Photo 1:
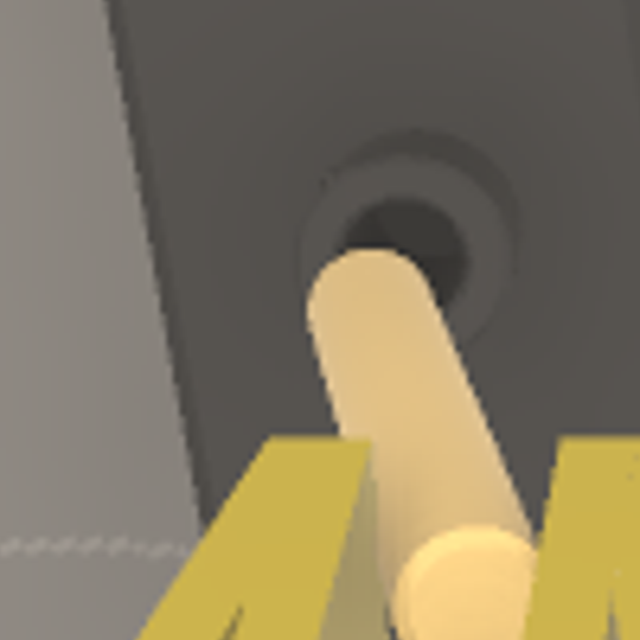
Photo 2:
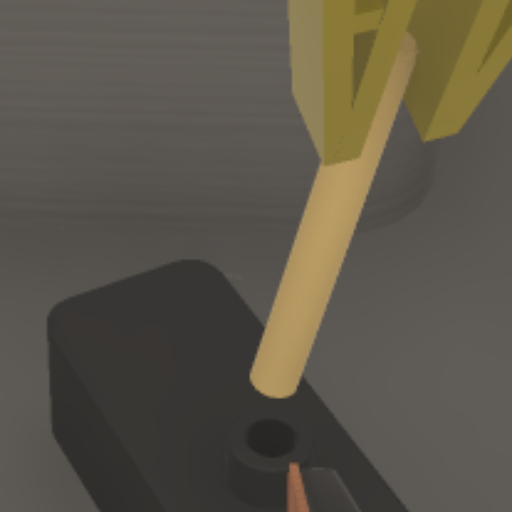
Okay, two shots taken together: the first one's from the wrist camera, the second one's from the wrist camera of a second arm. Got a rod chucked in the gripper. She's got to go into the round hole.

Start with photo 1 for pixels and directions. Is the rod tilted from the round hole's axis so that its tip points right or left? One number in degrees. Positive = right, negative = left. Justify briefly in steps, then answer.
Tip at (369, 306)
50 mm back along its center line: (469, 593)
If it were straight, that would be at (223, 590)
The difference has a component of 244.0 px right
At about 26.35 px/mm, that's 244.0 / 26.35 = 9.3 mm
Its tail end leans asin(9.3 / 50) = 11° that way, so its tip points left
=> -11
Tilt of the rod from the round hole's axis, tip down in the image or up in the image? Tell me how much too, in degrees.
1° up
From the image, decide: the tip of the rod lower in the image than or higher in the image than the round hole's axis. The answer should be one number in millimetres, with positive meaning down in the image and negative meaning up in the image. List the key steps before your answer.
Tip at (369, 306), round hole at (401, 263)
Gap along the axis ≈ 10.4 mm
Pushed straight in, it lands at (391, 264)
Its miss has a component of 0.3 px down in the image
Scale that way ≈ 18.57 px/mm
Offset = 0.3 / 18.57 = 0.0 mm
=> 0.0
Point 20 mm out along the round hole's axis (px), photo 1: (358, 349)
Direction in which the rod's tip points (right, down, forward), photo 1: [-0.24, -0.13, 0.96]
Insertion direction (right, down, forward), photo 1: [-0.05, -0.12, 0.99]
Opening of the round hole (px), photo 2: (271, 435)
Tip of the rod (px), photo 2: (272, 383)
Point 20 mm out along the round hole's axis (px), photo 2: (282, 329)
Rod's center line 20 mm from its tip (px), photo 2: (313, 265)
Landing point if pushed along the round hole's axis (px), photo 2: (267, 437)
